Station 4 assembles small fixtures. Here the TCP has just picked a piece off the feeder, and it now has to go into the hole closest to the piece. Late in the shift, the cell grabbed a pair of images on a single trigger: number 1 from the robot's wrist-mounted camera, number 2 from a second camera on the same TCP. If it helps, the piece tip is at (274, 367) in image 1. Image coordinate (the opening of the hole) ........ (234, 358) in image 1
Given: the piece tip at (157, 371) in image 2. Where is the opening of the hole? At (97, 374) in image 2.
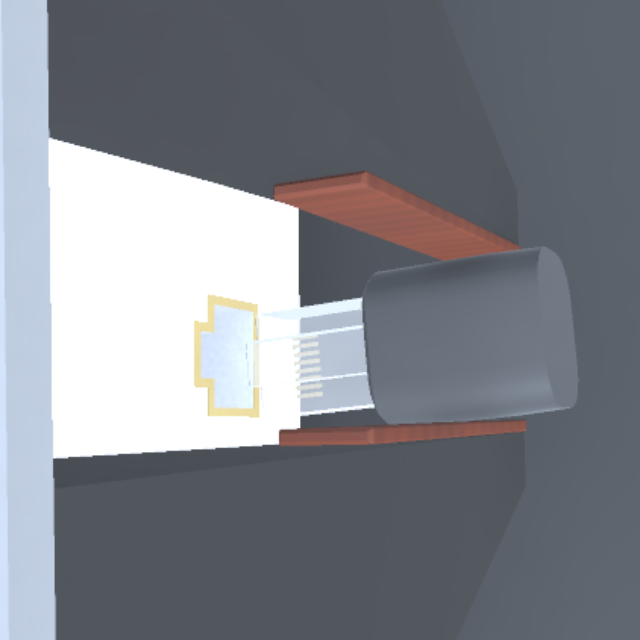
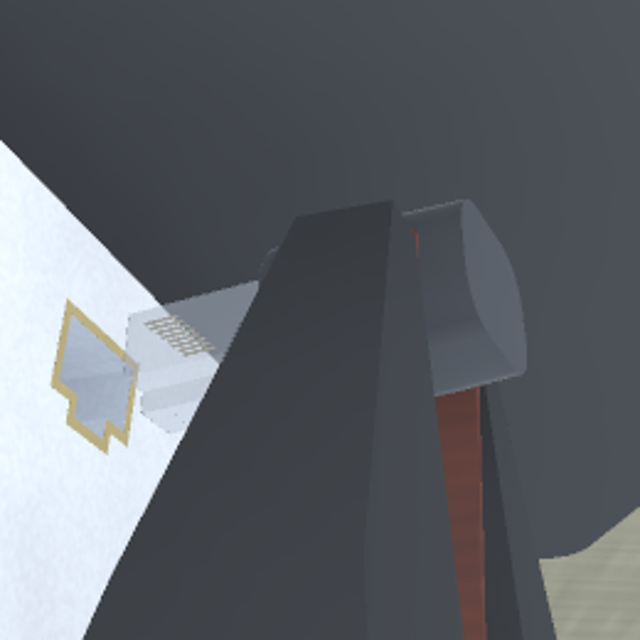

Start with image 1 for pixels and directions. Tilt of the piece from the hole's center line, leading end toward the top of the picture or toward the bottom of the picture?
Down

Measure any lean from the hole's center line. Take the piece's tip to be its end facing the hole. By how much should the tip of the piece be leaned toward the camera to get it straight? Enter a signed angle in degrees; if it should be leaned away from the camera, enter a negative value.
-3°

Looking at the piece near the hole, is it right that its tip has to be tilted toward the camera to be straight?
No

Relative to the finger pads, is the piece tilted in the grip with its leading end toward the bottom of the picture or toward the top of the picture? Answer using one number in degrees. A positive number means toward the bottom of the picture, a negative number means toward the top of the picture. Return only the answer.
4
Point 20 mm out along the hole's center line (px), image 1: (383, 348)
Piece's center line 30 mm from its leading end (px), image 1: (520, 333)
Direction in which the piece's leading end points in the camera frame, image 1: [-0.95, 0.11, 0.30]
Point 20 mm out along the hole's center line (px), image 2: (291, 344)
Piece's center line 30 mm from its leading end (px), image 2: (450, 298)
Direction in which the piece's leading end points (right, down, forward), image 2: [-0.93, 0.26, 0.27]
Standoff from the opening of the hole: 5.7 mm
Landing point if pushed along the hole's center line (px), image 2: (104, 380)
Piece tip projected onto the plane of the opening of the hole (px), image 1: (234, 369)
